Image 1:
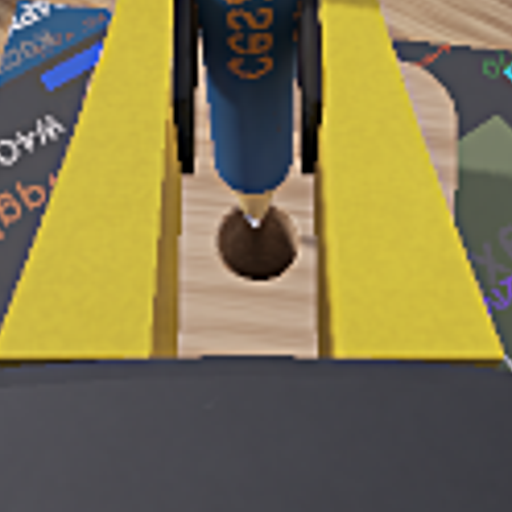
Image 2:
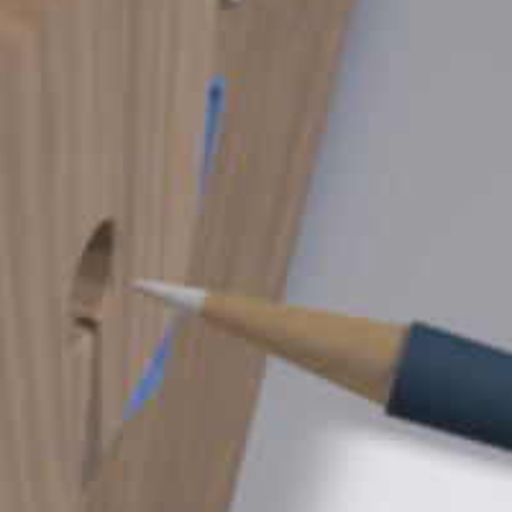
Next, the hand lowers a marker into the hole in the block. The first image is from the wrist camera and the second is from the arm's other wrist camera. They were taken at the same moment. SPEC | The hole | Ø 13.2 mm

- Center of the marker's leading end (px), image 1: [255, 224]
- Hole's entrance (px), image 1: [259, 240]
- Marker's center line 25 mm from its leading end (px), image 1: [253, 160]
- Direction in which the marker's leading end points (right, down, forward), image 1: [0.02, 0.52, 0.85]
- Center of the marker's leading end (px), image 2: [134, 284]
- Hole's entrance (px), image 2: [93, 286]
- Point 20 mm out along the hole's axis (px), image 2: [307, 350]
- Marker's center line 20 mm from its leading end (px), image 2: [340, 349]
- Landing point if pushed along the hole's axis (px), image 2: [98, 273]
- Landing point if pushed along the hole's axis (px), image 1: [255, 232]
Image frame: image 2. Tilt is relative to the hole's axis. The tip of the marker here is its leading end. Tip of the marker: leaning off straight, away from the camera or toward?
Away
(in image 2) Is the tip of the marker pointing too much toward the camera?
No
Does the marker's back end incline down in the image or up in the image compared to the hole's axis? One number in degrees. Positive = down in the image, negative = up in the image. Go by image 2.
1
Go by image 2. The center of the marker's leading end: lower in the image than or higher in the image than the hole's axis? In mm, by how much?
1.5 mm higher
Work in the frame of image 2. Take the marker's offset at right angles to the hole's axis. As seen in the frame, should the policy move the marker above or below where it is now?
Below
